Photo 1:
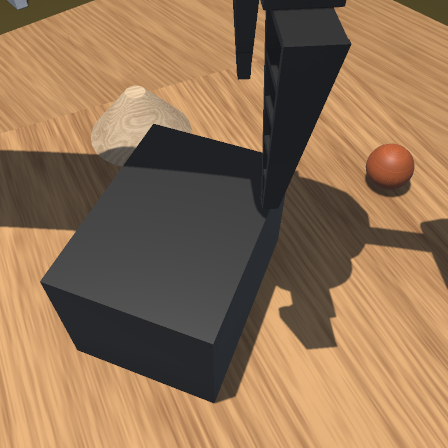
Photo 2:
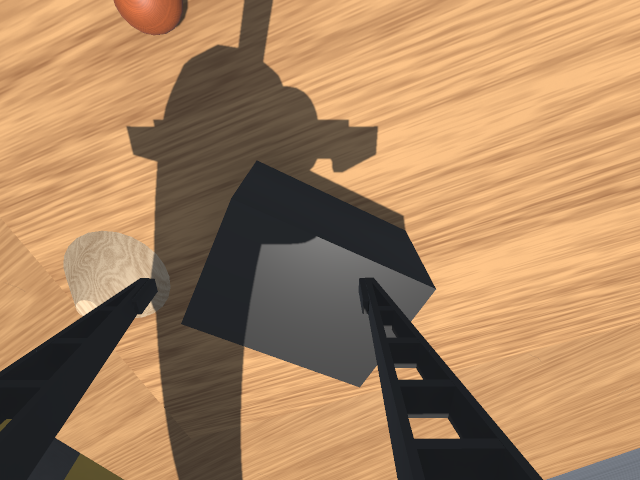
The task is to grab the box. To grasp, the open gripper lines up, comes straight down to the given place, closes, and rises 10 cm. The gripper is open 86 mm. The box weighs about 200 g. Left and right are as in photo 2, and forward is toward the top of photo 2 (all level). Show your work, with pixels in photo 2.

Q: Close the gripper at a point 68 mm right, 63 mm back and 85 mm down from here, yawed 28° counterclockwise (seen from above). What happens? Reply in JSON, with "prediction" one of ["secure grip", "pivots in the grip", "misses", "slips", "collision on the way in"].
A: Open fingertips: (324, 313) and (433, 267)
Their height above the table: 29 mm
Way in: a finger hits the box at (324, 365).
Answer: {"prediction": "collision on the way in"}
